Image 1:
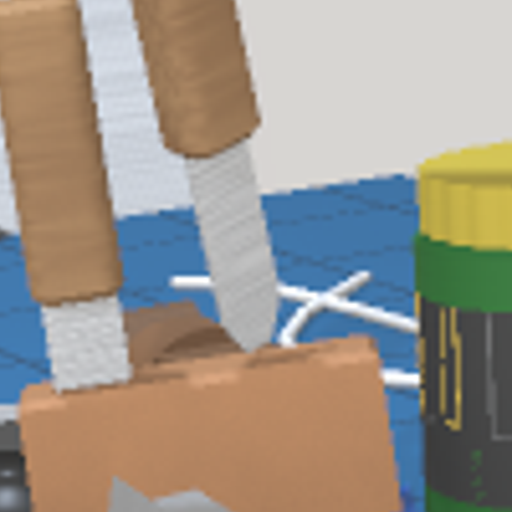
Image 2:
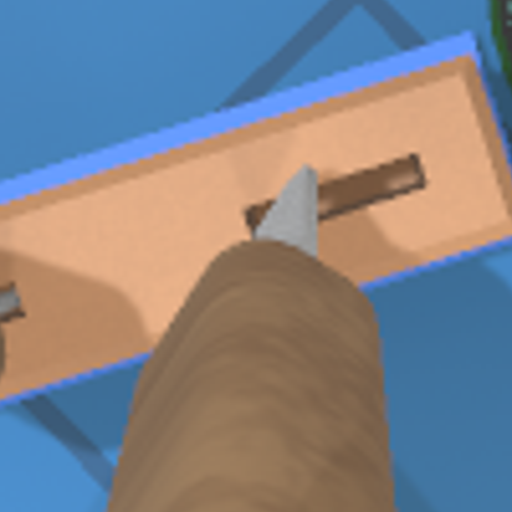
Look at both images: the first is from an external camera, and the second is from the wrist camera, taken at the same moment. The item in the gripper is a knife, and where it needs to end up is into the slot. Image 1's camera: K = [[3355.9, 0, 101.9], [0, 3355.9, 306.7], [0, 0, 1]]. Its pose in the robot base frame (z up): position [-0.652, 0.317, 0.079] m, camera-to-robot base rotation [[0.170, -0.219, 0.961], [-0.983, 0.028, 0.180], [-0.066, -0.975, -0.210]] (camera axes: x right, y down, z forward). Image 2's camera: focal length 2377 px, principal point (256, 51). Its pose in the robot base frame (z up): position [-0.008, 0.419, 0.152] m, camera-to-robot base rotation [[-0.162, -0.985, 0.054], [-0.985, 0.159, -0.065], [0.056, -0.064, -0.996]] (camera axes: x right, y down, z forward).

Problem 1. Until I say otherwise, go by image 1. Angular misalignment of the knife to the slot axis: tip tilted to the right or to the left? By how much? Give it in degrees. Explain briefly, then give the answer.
Tip at (259, 346)
50 mm back along its center line: (207, 113)
If it were straight, that would be at (221, 98)
The difference has a component of 15.2 px to the left
At about 5.19 px/mm, that's 15.2 / 5.19 = 2.9 mm
Its tail end leans asin(2.9 / 50) = 3° that way, so its tip points to the right
Answer: 3° right
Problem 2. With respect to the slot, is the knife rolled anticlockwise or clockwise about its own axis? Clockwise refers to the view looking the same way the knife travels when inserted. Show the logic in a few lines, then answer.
Across its tip, its midline runs from (247, 353) to (270, 339)
Matched to the slot, that would run from (242, 349) to (275, 342)
So it's rolled about 40° anticlockwise
Answer: Anticlockwise
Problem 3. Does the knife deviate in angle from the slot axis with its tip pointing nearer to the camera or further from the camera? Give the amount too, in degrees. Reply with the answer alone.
11° further
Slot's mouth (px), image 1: (293, 353)
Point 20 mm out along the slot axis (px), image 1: (278, 255)
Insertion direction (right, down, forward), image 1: [0.16, 0.97, 0.21]
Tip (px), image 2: (268, 217)
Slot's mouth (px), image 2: (335, 197)
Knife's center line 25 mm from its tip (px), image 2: (262, 289)
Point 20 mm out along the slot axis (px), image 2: (335, 204)
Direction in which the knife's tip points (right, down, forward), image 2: [0.02, -0.17, 0.98]
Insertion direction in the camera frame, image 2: [0.03, 0.04, 1.00]
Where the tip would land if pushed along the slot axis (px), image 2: (269, 216)
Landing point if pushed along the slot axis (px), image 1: (261, 358)
